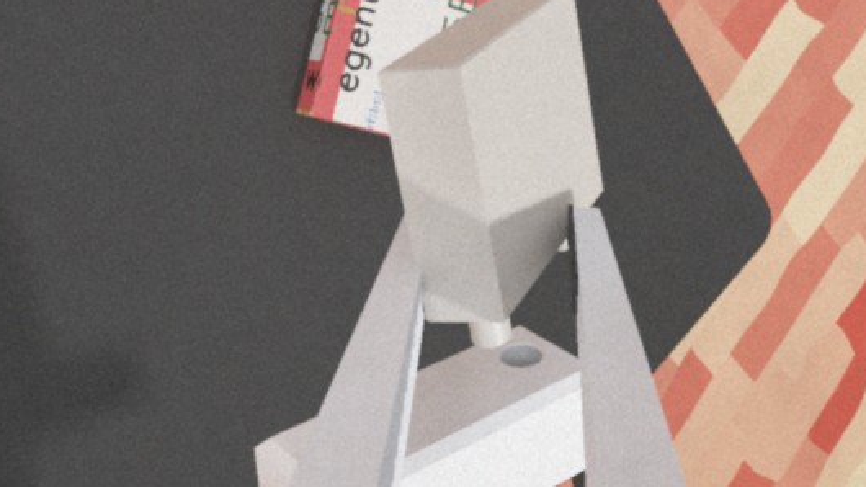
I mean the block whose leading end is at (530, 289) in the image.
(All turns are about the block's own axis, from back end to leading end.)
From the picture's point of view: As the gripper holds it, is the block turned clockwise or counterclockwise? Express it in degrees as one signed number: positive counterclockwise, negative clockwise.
-19
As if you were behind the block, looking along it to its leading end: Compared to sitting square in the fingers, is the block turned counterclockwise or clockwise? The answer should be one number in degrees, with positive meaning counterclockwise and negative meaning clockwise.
-19
